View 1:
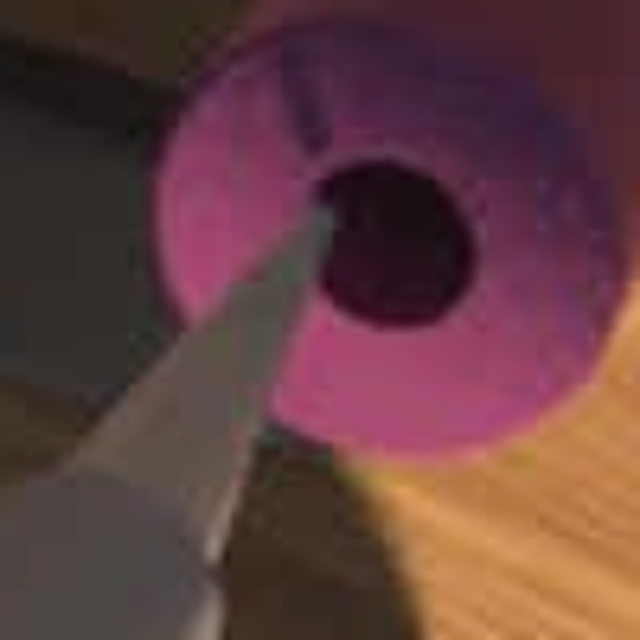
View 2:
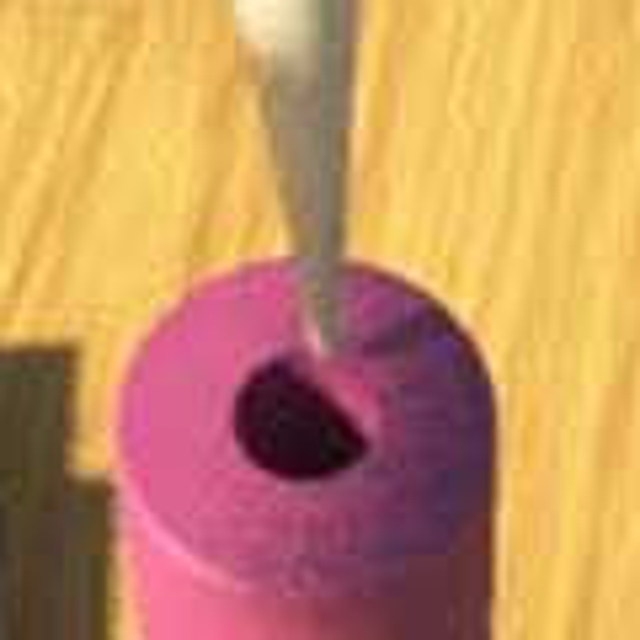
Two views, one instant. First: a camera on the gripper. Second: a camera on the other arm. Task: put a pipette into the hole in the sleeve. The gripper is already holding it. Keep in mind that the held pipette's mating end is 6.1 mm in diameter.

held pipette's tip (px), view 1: (320, 217)
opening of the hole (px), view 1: (386, 246)
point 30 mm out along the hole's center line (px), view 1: (201, 547)
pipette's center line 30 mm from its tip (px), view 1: (124, 534)
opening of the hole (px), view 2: (305, 415)
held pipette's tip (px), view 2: (325, 348)
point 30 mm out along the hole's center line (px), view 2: (281, 2)
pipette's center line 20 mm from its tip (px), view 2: (304, 85)
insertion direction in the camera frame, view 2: [0.03, 0.73, 0.69]
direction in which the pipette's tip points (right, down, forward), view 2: [0.04, 0.72, 0.69]
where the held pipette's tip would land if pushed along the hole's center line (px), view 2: (326, 369)
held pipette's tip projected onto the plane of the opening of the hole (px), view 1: (330, 202)
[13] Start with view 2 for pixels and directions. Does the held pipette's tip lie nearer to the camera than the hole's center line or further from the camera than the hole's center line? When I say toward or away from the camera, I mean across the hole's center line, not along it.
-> further
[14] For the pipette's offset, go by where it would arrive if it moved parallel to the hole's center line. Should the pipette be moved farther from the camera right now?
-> No
